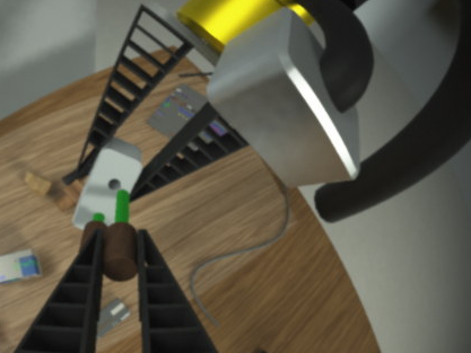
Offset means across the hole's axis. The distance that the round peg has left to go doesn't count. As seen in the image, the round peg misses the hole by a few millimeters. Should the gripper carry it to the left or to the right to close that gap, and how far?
To the left, 6.0 mm
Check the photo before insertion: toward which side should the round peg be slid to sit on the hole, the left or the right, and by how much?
The left, 6.0 mm
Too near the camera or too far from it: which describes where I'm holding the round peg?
Too far from it.
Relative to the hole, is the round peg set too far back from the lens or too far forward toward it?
Too far back from the lens, 6.1 mm.
